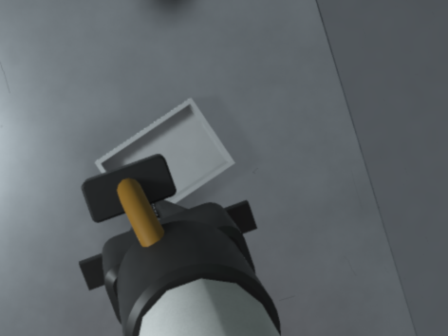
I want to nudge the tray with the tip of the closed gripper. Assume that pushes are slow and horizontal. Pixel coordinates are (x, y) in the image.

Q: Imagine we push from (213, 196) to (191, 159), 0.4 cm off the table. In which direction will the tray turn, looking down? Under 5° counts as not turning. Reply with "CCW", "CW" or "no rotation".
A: CCW
